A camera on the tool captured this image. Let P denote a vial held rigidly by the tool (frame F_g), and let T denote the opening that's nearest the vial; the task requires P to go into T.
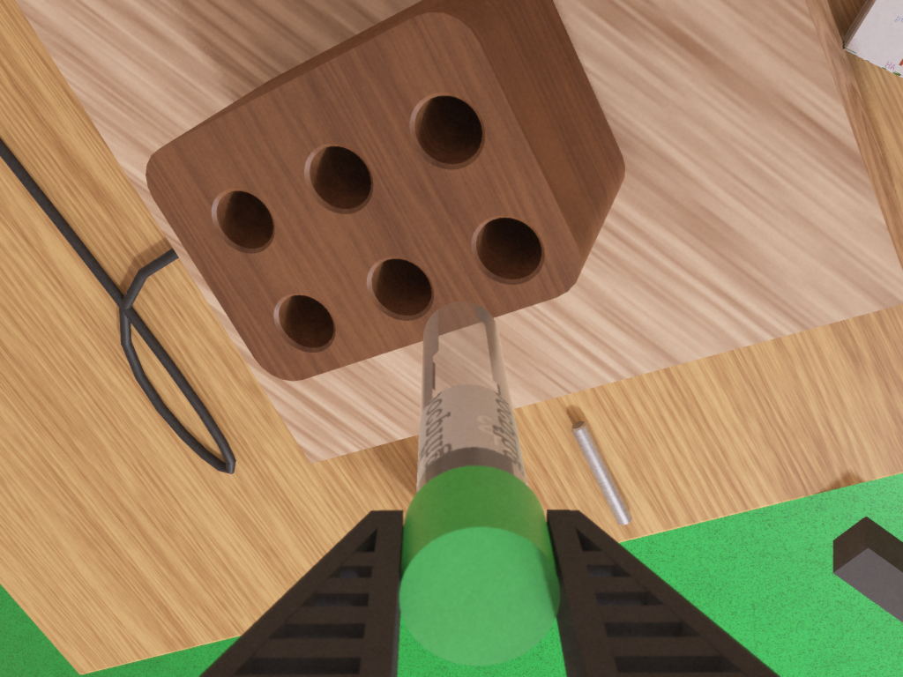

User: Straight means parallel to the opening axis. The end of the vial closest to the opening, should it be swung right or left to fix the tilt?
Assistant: It should be swung right.

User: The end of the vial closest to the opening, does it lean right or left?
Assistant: It leans left.

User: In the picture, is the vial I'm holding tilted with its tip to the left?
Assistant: Yes

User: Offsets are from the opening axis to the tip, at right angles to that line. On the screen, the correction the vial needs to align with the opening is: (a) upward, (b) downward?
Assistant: (a) upward

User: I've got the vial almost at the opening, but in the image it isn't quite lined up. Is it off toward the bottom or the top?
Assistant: bottom

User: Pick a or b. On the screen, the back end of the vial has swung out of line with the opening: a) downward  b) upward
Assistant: b

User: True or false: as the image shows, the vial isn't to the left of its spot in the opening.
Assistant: True

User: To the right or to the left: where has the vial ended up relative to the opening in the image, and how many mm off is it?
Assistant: To the right, 0.8 mm
